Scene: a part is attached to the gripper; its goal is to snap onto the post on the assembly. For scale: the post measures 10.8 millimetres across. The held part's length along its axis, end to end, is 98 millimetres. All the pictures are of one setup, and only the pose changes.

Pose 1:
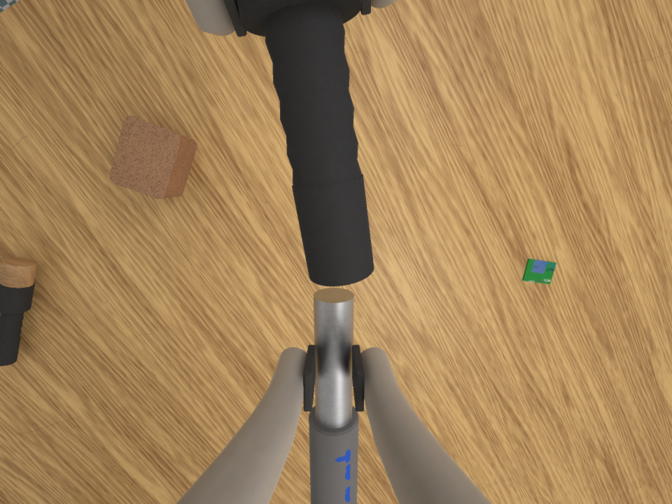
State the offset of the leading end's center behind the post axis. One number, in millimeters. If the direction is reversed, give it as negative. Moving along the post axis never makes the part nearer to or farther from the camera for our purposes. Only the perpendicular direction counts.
-3.6
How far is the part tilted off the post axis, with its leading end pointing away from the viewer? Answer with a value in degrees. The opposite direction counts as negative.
5
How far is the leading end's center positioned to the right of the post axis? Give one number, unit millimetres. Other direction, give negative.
2.0
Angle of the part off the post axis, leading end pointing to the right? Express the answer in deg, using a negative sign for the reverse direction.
9
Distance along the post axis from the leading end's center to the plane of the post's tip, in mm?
7.5 mm

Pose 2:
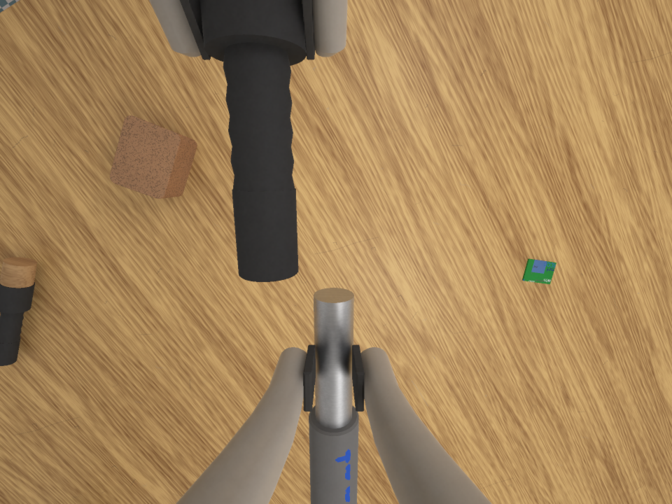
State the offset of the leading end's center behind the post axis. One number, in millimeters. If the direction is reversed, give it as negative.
7.1
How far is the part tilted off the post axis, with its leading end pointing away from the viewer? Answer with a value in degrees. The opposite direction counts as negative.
0
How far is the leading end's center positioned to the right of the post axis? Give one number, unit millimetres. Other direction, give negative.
-17.3
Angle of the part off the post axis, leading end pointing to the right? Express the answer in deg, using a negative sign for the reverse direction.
0
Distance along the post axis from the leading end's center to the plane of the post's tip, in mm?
4.5 mm

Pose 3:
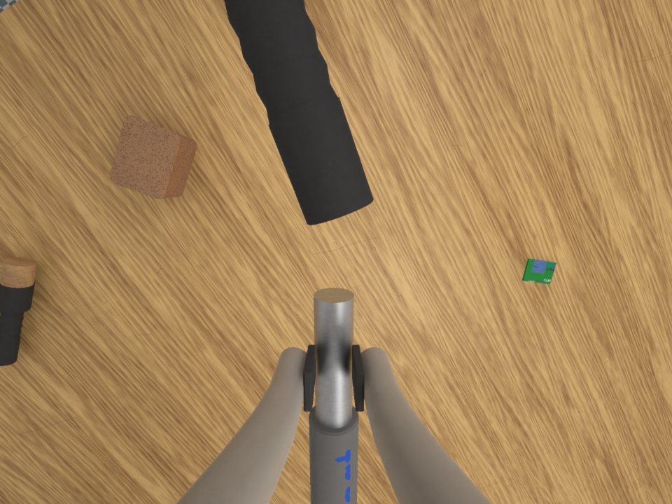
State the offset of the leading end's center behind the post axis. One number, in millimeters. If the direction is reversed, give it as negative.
-6.1
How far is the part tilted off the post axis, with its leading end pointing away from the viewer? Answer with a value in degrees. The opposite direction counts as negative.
-1
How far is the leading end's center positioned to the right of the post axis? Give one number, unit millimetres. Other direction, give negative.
1.6
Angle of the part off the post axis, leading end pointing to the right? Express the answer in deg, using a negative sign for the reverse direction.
20
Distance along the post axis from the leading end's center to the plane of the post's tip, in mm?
22.8 mm

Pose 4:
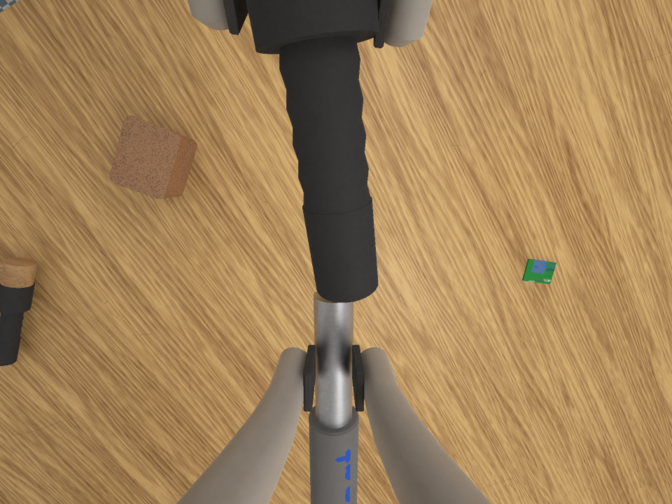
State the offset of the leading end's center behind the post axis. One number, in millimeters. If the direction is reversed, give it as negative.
-0.2
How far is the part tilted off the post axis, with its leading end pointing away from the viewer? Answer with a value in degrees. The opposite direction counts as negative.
12
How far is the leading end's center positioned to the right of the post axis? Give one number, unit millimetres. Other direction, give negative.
3.6
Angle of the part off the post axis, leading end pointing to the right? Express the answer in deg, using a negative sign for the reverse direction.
7
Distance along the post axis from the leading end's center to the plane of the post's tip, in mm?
2.8 mm

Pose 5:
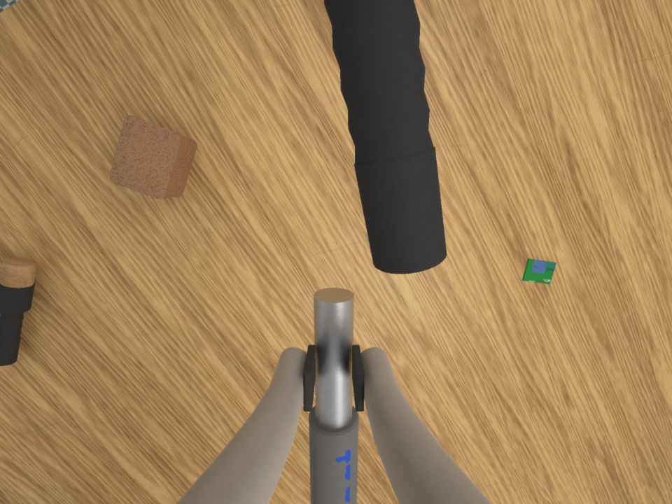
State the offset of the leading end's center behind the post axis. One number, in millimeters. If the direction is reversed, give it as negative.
-8.2
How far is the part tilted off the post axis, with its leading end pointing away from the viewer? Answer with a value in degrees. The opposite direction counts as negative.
7
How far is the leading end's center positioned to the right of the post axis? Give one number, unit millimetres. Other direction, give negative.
18.1
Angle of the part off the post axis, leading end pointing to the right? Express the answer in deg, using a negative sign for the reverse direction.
12
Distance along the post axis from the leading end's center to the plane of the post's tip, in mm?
12.9 mm

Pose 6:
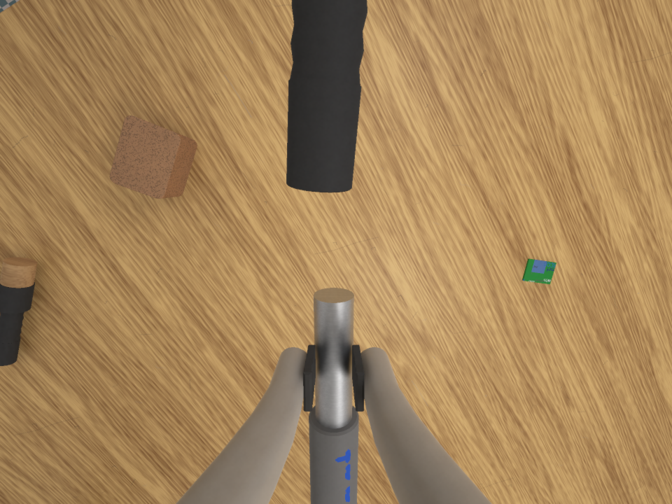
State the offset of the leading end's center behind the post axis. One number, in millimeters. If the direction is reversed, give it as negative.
1.7
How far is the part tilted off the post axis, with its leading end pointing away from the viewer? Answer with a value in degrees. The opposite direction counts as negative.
7
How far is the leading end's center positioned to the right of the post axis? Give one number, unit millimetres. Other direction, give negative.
-3.6
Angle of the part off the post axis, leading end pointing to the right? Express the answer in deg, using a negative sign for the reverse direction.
-4
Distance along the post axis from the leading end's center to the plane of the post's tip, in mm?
28.3 mm

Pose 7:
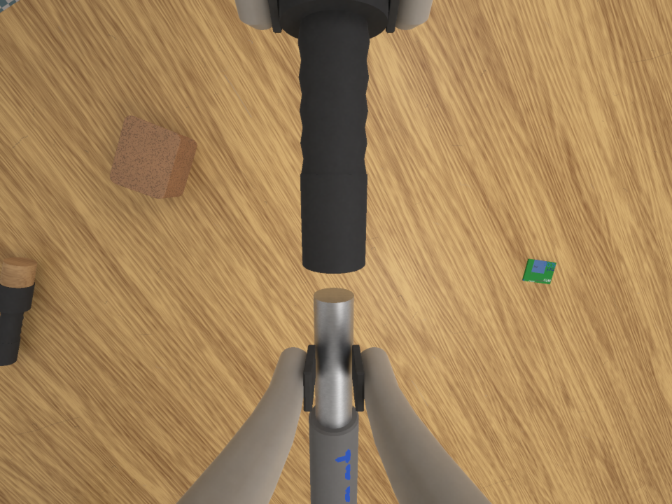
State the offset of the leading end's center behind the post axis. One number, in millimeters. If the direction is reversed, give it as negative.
0.0
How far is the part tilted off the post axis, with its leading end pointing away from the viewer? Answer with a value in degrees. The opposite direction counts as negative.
0
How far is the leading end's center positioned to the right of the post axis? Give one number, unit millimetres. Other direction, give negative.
0.0
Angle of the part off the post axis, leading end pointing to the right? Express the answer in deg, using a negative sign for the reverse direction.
0
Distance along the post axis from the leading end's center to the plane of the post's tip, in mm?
8.5 mm

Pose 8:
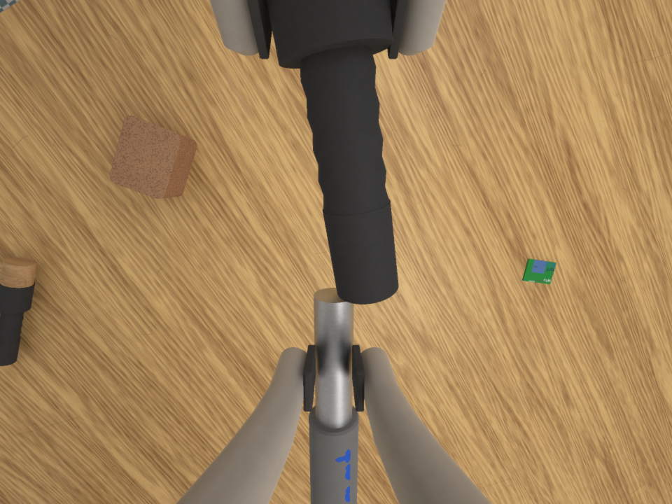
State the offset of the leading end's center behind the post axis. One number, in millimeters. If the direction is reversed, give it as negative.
0.6
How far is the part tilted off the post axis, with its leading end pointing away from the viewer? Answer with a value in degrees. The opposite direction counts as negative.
8
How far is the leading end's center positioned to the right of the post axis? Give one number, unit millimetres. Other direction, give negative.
8.9
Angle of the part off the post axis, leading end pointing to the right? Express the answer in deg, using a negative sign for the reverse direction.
9
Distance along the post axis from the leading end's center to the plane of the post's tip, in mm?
1.8 mm
